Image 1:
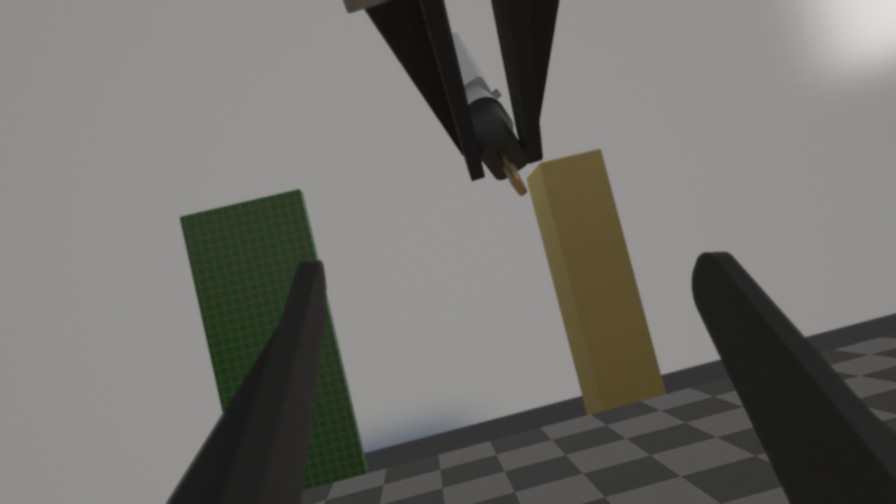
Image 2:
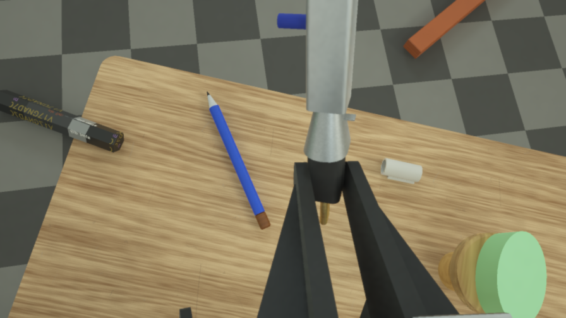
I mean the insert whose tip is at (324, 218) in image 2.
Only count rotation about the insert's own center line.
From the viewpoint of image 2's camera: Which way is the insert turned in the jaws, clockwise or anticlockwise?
Clockwise
